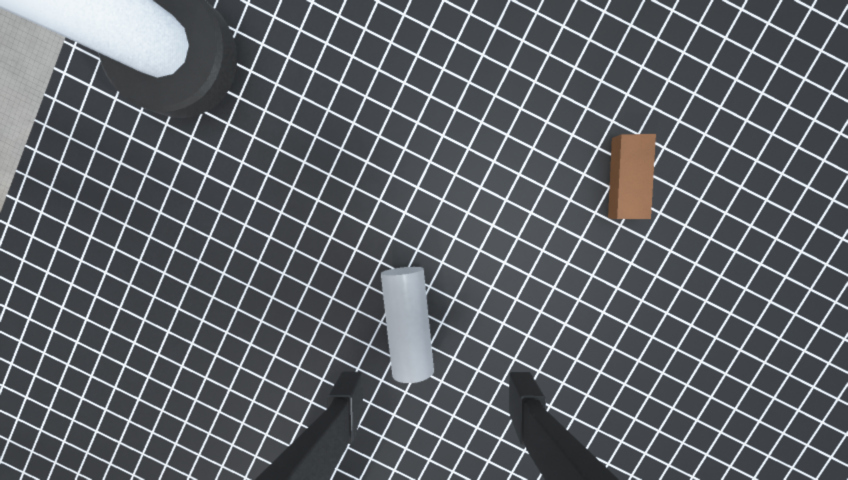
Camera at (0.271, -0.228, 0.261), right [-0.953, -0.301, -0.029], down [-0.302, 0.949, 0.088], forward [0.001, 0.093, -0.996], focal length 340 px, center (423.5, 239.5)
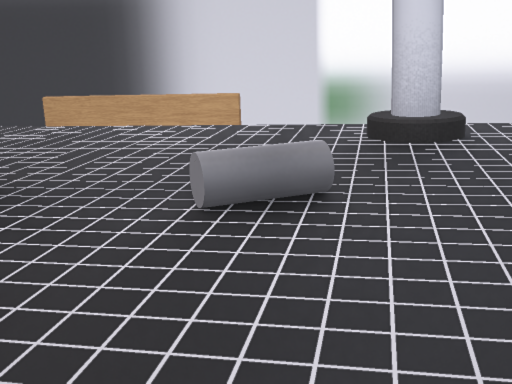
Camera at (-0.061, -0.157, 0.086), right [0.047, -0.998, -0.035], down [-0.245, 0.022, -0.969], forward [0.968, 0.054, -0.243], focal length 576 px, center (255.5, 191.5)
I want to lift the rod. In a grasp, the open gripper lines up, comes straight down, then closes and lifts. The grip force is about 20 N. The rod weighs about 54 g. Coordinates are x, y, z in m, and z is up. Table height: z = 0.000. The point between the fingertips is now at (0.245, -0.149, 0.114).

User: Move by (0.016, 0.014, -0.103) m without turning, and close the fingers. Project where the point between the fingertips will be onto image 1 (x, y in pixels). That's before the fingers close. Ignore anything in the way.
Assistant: (408, 330)

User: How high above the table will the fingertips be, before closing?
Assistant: 0.011 m

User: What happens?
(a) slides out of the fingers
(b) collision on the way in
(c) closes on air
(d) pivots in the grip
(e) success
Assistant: e

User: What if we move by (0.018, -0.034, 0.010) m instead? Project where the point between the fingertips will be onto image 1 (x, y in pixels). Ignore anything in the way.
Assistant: (419, 319)

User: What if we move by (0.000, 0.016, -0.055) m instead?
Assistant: (427, 368)

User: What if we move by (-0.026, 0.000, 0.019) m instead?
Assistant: (497, 438)
